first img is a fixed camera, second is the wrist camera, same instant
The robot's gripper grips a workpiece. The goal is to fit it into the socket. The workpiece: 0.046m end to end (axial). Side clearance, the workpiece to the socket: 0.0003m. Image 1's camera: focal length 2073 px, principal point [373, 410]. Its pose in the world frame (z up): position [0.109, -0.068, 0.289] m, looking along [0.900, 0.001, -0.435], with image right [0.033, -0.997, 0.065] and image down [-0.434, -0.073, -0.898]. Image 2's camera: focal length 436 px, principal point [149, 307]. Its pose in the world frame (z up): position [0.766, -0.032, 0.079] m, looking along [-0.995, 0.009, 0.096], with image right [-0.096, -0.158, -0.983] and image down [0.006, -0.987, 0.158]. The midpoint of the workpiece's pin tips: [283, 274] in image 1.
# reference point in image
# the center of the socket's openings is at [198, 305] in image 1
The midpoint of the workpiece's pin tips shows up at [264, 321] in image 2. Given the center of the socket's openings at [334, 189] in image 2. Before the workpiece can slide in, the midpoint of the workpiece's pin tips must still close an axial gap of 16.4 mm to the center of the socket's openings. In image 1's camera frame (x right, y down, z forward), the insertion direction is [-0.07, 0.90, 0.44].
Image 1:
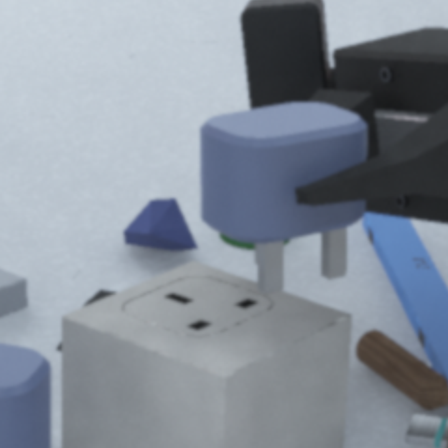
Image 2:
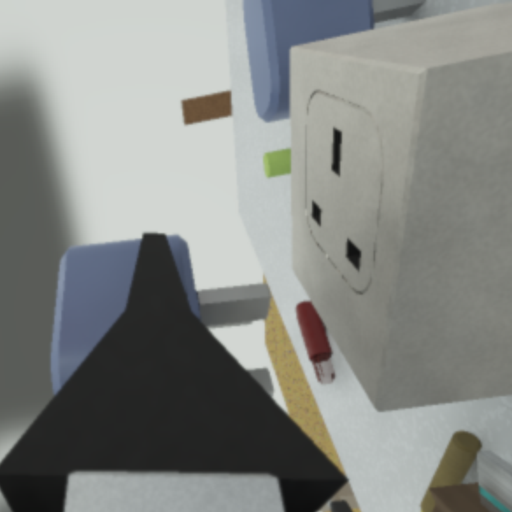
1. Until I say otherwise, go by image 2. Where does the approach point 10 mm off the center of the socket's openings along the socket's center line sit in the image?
[285, 198]

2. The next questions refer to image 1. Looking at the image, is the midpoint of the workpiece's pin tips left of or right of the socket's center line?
Right

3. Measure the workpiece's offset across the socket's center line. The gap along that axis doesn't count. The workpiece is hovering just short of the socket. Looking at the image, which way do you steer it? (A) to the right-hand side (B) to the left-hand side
B

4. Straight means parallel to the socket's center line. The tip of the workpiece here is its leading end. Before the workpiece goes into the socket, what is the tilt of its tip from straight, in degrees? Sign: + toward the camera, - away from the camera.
+3.4°

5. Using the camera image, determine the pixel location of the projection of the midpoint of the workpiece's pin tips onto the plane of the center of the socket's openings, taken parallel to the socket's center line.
[280, 326]

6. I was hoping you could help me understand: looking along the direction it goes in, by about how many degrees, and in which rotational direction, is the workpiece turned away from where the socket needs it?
17.9° clockwise

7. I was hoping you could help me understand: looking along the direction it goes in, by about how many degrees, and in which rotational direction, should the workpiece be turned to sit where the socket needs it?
17.9° counterclockwise

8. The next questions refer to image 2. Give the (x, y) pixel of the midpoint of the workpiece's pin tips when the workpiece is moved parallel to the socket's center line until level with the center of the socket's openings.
[336, 310]

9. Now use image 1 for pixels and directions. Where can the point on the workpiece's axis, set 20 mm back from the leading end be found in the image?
[283, 208]

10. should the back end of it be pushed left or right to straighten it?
right

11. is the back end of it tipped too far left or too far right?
left

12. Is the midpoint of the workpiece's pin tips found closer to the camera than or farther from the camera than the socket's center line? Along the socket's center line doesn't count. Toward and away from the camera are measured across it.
Closer

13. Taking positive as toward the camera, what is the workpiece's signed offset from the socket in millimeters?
+13.3 mm

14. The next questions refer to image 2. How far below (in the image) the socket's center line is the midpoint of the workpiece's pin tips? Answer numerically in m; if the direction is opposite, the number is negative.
0.0260

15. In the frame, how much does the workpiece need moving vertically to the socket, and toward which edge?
26.0 mm, toward the top edge

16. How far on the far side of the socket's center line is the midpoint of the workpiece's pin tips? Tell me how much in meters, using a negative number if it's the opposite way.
0.0098

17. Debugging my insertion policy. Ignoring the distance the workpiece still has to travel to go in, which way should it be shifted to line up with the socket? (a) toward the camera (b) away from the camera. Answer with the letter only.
a
